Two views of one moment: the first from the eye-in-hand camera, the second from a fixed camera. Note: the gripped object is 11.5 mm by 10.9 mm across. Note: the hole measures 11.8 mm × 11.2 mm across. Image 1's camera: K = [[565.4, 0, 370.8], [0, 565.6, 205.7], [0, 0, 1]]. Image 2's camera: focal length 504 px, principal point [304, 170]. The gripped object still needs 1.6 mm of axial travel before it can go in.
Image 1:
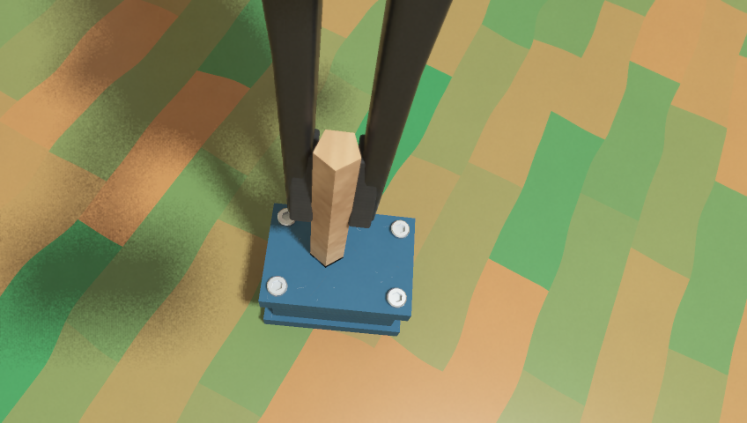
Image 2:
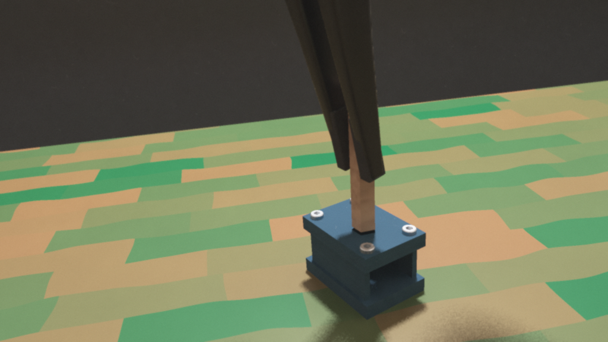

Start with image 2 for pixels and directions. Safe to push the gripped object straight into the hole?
Yes. It's lined up and straight, so guide it straight in.
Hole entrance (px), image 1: [327, 251]
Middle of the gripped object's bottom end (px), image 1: [327, 249]
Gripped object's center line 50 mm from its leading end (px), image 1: [334, 184]
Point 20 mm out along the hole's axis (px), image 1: [329, 229]
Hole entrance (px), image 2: [364, 229]
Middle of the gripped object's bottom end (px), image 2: [364, 226]
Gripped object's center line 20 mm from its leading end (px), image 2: [363, 188]
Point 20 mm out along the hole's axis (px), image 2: [363, 191]
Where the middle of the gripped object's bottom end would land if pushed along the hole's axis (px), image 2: [364, 229]
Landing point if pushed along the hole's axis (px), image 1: [327, 251]
